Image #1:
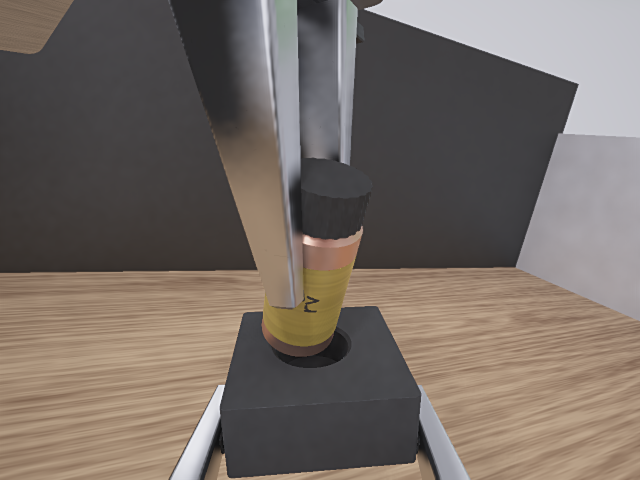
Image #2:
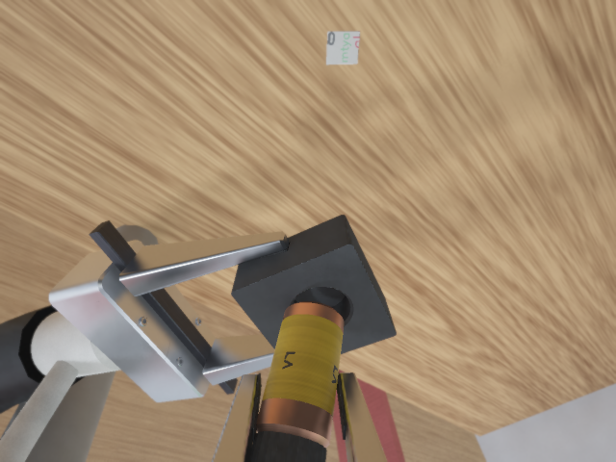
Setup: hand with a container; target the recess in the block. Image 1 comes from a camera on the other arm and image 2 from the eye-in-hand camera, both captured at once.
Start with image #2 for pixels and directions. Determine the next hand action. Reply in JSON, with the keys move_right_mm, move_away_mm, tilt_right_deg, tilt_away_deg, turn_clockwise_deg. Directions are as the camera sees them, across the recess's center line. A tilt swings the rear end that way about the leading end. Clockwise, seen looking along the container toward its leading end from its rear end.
{"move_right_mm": 2.9, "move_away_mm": 4.3, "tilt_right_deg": 13, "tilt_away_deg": -15, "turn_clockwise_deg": 0}
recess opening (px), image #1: x=311, y=342
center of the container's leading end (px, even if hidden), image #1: x=297, y=330
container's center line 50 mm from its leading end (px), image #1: x=321, y=208
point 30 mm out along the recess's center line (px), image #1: x=310, y=265
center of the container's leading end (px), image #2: x=314, y=315
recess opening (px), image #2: x=321, y=311
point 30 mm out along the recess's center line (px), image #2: x=326, y=369
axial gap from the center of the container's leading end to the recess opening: 6 mm
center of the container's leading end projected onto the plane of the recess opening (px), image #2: x=314, y=304
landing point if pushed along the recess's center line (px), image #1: x=297, y=345

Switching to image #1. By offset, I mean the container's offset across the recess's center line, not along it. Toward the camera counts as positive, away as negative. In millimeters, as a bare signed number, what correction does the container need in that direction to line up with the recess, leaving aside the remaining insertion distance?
-1
